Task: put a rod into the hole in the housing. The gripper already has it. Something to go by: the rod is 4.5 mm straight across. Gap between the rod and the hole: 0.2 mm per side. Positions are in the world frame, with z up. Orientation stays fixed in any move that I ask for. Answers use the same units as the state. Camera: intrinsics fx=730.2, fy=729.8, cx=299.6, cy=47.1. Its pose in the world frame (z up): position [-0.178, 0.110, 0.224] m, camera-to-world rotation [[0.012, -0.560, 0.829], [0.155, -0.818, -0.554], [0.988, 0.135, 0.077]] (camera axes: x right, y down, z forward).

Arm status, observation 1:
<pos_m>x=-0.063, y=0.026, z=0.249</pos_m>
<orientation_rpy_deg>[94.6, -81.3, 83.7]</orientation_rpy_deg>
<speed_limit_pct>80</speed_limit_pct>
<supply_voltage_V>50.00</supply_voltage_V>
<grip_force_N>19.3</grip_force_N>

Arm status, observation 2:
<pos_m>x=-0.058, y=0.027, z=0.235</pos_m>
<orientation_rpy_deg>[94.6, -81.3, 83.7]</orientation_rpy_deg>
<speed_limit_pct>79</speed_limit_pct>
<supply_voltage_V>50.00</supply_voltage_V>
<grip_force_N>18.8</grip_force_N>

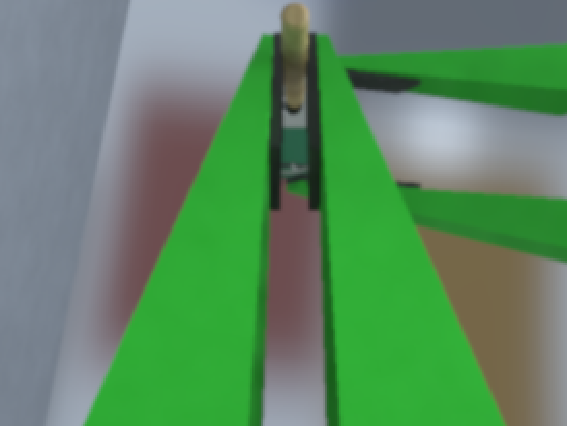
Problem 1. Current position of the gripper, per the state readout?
x=-0.058, y=0.027, z=0.235
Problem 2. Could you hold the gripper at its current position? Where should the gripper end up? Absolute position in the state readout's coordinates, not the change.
x=-0.058, y=0.027, z=0.235
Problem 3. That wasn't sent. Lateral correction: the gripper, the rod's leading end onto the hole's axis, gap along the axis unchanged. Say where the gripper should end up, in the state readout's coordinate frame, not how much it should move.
x=-0.058, y=0.027, z=0.234
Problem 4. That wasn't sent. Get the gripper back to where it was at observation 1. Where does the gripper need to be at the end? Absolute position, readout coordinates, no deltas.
x=-0.063, y=0.026, z=0.249
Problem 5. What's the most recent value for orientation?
[94.6, -81.3, 83.7]
